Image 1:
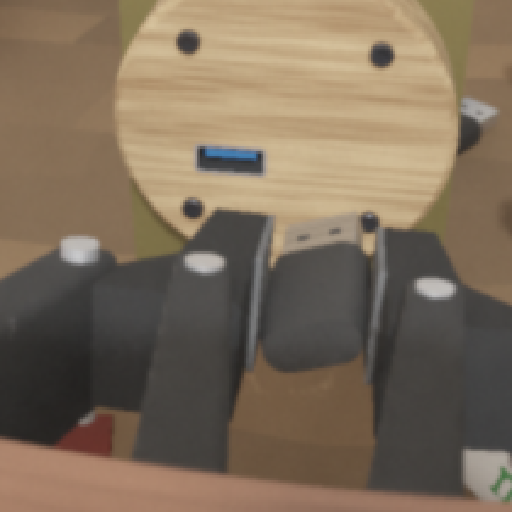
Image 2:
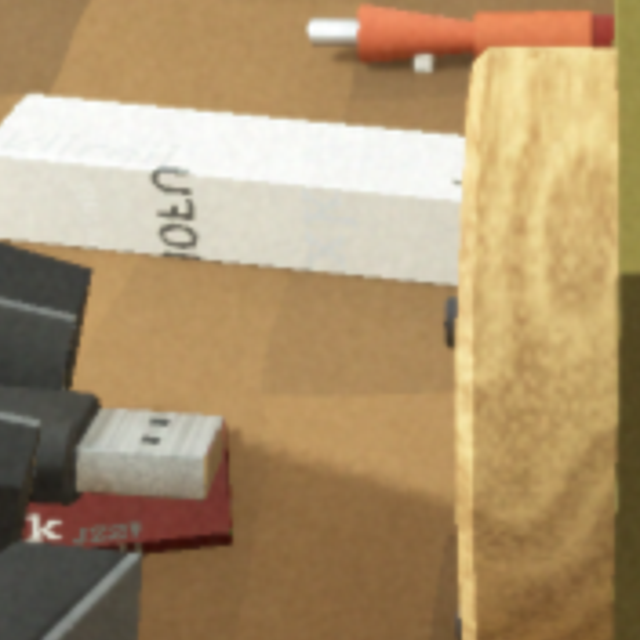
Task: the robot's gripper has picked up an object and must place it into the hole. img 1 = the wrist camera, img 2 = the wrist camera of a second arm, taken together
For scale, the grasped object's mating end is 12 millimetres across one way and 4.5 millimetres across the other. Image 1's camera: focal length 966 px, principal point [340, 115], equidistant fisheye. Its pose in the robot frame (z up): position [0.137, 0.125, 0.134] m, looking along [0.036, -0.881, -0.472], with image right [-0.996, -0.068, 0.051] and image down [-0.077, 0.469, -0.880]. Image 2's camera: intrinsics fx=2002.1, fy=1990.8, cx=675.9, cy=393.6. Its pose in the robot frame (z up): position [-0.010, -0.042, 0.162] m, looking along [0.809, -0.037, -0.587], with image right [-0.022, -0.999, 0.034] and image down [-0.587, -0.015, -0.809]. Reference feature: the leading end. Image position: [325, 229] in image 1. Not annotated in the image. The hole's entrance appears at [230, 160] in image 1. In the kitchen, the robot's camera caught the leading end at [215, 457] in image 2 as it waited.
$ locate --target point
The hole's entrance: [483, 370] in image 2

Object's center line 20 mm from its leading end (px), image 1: [317, 296]
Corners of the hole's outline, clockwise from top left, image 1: [196, 146], [263, 151], [263, 174], [197, 169]
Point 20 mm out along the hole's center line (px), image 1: [211, 219]
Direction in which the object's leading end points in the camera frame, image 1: [0.04, -0.39, 0.92]
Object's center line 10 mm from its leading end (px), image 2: [108, 450]
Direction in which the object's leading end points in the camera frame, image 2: [0.99, 0.08, 0.11]
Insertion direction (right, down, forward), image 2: [1.00, 0.01, 0.04]
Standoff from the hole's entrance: 24.6 mm
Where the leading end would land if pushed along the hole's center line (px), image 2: [472, 459]
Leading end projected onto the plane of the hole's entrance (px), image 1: [334, 153]
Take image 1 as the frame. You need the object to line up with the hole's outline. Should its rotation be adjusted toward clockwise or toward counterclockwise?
It should be adjusted toward clockwise.
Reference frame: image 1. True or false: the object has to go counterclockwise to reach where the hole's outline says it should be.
False.
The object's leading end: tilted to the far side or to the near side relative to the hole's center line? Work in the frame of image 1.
Far side
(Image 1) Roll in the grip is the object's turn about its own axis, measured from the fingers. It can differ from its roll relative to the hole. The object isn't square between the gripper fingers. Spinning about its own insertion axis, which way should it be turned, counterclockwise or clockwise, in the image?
clockwise
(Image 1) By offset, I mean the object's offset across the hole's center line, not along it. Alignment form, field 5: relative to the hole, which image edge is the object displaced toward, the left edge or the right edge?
Right edge
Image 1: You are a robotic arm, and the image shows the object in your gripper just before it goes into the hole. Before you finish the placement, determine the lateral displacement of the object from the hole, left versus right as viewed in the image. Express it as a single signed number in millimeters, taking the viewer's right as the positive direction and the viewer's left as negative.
+18.8 mm
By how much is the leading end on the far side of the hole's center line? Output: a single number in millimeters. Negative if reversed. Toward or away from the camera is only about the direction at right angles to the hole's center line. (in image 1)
-6.4
